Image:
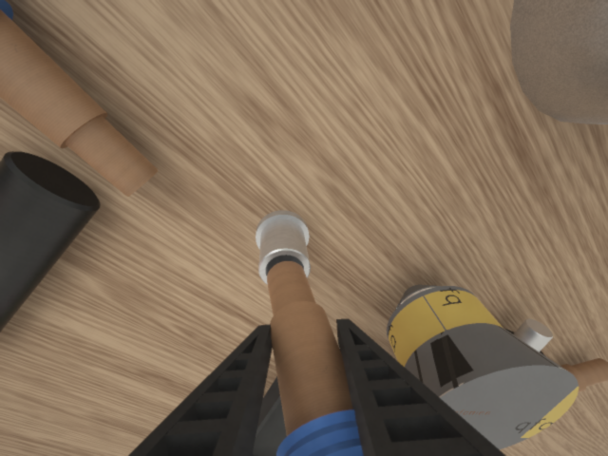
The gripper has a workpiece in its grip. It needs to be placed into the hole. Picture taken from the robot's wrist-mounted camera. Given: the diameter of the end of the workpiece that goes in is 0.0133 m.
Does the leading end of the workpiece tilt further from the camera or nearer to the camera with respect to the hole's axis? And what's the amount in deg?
1 deg nearer

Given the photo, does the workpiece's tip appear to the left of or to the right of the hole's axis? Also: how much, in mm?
0.1 mm right

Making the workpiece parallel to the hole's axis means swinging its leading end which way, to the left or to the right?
right

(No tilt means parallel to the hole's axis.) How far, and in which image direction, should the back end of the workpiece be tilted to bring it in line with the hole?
7° to the left
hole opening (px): [284, 270]
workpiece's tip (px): [285, 275]
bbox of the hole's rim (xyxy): [265, 254, 304, 285]
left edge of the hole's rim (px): [265, 272]
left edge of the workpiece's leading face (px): [267, 278]
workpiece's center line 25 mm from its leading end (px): [301, 333]
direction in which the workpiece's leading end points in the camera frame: [-0.23, -0.52, 0.82]
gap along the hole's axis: 2.9 mm
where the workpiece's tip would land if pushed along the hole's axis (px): [285, 270]
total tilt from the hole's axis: 7 deg
